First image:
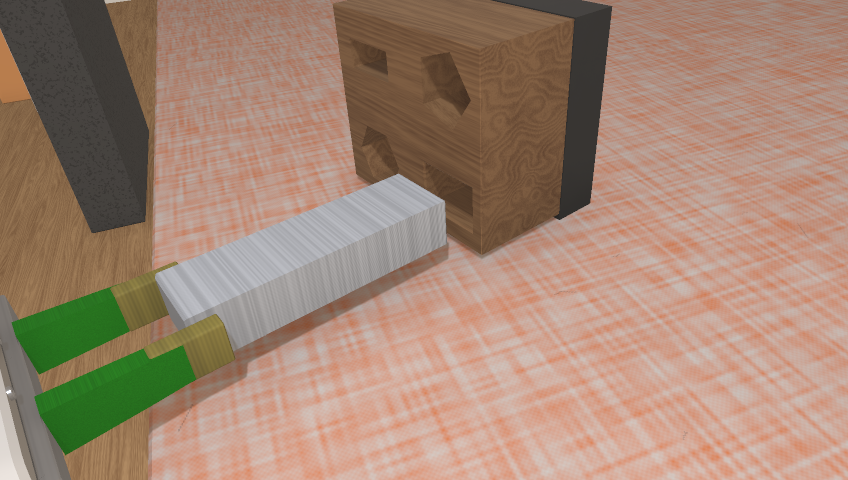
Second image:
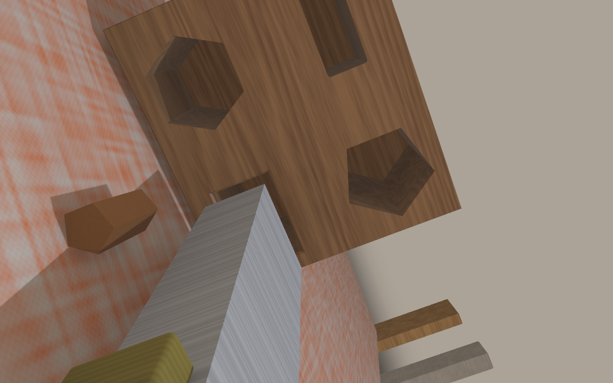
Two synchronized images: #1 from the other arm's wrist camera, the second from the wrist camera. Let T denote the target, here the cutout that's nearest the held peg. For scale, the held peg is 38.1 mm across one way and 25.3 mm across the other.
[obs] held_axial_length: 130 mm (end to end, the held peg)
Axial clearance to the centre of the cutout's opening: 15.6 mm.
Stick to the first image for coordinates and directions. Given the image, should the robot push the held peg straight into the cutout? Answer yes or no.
Yes. It's lined up and straight, so push it straight in.

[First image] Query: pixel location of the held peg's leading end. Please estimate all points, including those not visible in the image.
[424, 207]

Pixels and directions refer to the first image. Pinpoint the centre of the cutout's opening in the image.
[447, 196]

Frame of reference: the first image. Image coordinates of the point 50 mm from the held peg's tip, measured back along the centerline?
[341, 245]

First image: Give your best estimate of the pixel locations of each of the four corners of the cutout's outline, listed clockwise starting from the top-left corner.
[423, 163], [471, 188], [471, 231], [426, 203]

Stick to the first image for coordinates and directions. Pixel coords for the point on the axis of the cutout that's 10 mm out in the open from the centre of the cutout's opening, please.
[432, 203]

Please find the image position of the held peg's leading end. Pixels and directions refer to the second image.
[254, 236]

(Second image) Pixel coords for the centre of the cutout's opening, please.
[257, 223]

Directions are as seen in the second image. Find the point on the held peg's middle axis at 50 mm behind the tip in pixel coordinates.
[238, 295]

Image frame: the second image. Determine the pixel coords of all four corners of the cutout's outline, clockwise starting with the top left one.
[211, 194], [267, 172], [302, 251], [248, 271]

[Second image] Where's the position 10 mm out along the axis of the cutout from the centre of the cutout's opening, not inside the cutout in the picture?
[255, 231]

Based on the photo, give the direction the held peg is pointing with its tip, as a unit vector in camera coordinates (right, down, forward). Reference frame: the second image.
[0.00, -0.28, 0.96]

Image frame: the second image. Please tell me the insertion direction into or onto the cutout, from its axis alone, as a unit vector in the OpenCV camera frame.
[0.00, -0.28, 0.96]

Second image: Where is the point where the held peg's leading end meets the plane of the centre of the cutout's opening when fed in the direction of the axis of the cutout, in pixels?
[257, 223]

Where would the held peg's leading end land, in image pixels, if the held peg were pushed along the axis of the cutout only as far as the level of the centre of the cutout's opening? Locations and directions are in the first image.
[447, 196]
